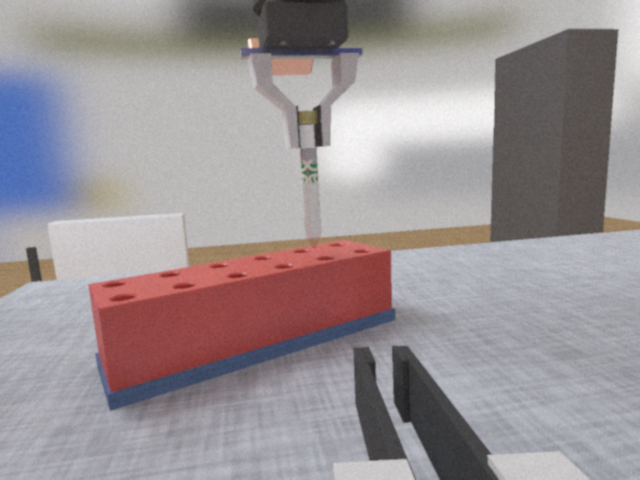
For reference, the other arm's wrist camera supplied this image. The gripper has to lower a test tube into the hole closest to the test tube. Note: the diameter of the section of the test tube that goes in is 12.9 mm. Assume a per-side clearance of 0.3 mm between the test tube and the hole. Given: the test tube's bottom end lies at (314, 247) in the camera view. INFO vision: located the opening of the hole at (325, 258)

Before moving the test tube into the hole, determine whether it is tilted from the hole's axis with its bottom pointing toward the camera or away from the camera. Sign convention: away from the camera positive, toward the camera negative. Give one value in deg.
0.9

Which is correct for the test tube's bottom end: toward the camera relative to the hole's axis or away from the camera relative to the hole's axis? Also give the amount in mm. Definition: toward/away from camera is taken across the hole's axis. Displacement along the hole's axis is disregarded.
Hard to tell from this view: probably between 4.0 mm toward and 11.0 mm away. I'd look again from closer, or from another side.

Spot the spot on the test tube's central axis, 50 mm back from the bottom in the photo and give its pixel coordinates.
(310, 184)

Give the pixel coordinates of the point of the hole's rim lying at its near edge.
(325, 260)

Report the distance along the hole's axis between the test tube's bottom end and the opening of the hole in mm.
7.2 mm

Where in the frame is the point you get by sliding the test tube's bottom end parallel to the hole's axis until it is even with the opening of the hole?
(314, 256)
